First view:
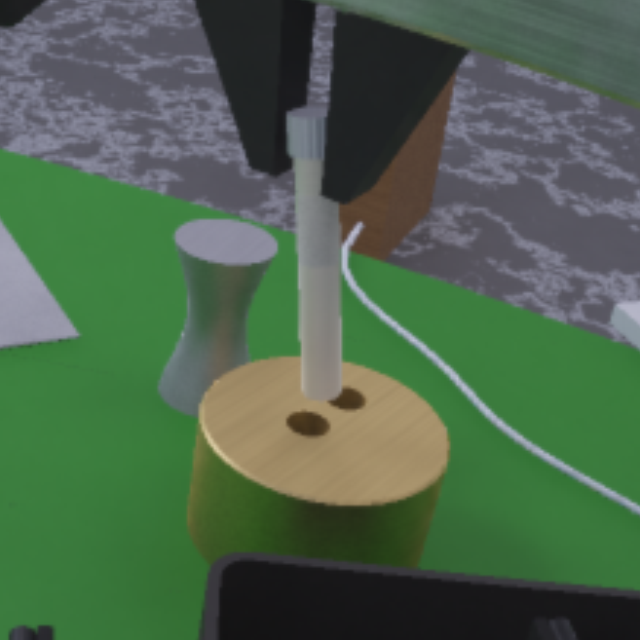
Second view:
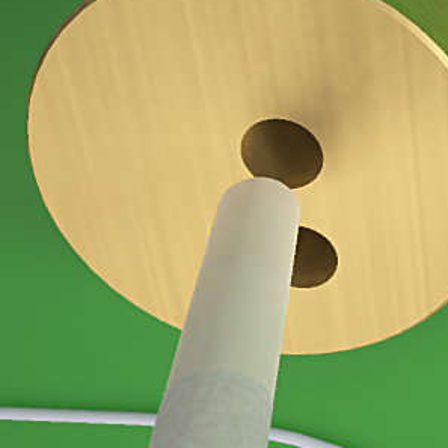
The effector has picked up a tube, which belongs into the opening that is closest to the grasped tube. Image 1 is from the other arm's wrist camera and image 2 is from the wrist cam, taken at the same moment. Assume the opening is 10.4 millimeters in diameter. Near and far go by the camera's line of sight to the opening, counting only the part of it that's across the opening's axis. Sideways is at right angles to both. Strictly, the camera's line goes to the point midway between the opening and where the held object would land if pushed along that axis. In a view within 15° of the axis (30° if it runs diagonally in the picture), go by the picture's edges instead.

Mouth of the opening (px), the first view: (308, 423)
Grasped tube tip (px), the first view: (321, 393)
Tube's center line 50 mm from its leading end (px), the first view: (316, 184)
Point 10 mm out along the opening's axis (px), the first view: (314, 388)
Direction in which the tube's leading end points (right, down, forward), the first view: [0.09, 0.87, 0.48]
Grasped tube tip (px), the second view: (260, 206)
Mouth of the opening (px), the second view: (282, 154)
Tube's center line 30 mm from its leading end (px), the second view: (221, 389)
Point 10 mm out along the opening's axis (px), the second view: (255, 199)
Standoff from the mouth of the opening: 7.7 mm
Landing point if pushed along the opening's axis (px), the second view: (280, 172)
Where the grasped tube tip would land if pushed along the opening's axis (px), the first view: (316, 420)

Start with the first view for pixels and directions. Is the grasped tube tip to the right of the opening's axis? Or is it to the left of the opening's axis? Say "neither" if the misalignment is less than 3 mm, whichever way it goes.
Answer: neither

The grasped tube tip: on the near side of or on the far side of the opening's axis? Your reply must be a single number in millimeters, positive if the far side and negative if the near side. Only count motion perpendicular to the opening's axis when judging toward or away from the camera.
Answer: 2.0

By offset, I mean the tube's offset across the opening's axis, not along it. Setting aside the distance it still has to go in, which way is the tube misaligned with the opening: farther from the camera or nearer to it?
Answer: Farther

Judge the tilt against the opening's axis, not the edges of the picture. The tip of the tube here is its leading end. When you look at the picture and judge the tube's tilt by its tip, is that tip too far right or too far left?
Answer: The tip is too far right.

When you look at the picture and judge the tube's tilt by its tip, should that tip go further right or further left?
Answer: The tip should go further left.

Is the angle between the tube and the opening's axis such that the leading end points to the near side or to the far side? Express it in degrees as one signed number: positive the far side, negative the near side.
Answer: -5.7

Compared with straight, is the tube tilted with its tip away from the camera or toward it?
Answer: It's tilted with its tip toward the camera.

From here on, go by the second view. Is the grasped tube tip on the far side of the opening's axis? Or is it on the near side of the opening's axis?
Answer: Far side

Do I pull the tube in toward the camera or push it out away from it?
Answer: Pull it in toward the camera, 2.5 mm.
